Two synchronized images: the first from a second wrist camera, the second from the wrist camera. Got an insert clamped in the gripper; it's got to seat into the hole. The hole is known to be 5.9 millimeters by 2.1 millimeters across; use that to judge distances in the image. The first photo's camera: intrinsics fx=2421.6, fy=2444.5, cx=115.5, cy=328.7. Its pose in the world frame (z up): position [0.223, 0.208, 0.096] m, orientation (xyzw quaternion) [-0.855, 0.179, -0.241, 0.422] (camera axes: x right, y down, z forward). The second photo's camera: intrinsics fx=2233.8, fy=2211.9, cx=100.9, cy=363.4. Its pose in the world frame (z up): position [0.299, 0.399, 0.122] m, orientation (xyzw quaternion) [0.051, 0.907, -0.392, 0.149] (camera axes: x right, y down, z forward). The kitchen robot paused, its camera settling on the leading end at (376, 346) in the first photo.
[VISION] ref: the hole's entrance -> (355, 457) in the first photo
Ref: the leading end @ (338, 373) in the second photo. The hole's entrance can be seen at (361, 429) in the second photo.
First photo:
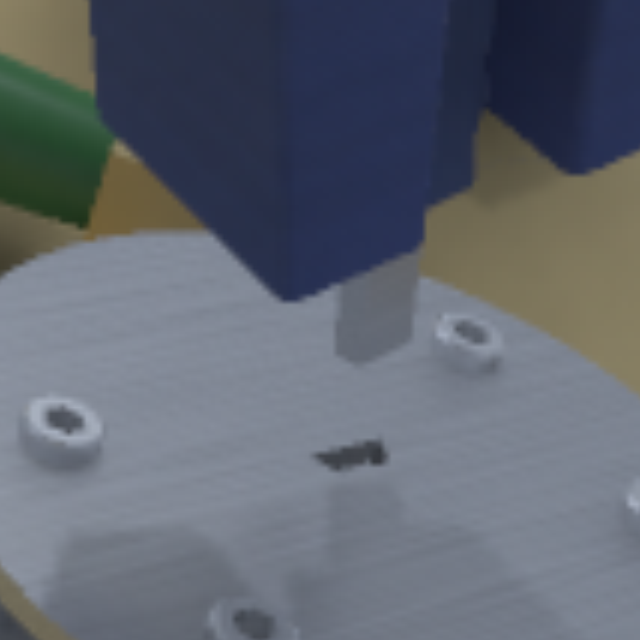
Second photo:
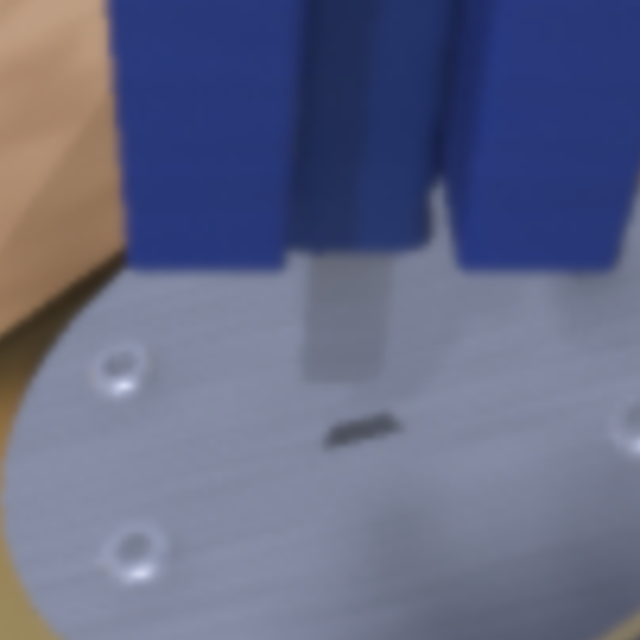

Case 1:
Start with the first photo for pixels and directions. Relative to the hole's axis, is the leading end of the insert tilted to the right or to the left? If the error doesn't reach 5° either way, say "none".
right
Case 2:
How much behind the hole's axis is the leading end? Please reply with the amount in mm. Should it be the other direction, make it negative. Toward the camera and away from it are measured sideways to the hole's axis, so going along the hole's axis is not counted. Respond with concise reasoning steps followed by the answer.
The first photo: leading end at (376, 346), hole at (355, 457)
The second photo: leading end at (338, 373), hole at (361, 429)
Let g be the gap along the axis, d the offset away from the first photo's camera, and s the offset to the right in the first photo
s ≈ -1.3 mm
In the first photo it looks 6.6 mm out along the axis: 0.84 g + 0.54 d = 6.6
In the second photo it looks -0.2 mm across the axis (right is positive): -0.86 d - 0.52 s = -0.2
Solving: g = 7.2 mm, d = 1.0 mm
So: 1.0
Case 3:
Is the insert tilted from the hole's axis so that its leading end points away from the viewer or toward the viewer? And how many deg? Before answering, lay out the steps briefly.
If it were straight, the insert would be seen about 60° from end-on
It's seen about 47° from end-on
Its top leans 60 - 47 = 13° toward the viewer, so its leading end points away from the viewer
So: 13° away
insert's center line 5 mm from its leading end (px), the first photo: (383, 284)
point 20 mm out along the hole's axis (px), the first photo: (465, 182)
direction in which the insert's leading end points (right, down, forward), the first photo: [0.00, 0.73, 0.68]
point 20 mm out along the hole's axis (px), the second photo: (287, 215)
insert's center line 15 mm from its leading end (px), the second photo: (356, 196)
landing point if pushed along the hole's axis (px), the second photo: (364, 446)
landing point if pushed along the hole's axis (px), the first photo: (339, 441)
